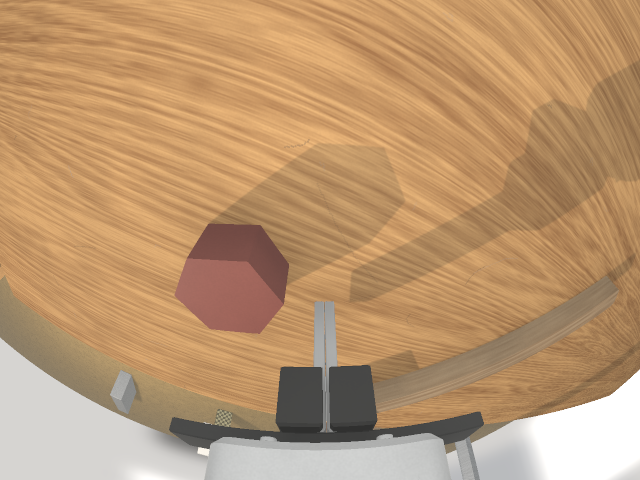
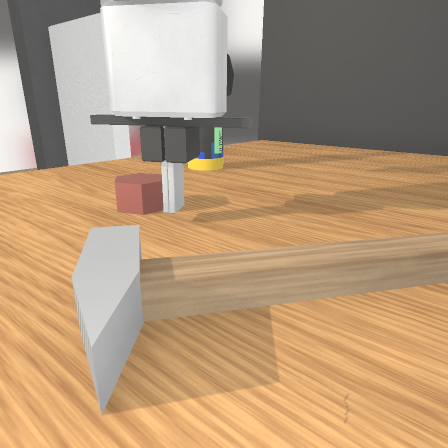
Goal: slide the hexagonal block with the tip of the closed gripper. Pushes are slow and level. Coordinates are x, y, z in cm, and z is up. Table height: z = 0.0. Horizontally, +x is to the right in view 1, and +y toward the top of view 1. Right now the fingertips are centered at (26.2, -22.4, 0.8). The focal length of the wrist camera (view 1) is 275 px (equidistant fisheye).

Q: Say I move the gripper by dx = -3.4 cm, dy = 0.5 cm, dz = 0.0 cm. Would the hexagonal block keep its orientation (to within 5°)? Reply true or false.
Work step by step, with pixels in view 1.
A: The push goes from (324, 315) to (252, 306).
In view 1, it goes mostly left.
The center of mass is at (232, 279). Projected to the push's height, it's at (235, 273).
The push's line passes below the center of mass.
Pushing left, below the center of mass, turns it clockwise.
Answer: false

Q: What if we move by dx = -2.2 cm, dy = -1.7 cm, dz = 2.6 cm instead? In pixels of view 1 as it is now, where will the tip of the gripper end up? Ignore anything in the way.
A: (277, 378)

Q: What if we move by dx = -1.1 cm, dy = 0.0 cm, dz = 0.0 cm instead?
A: (301, 314)
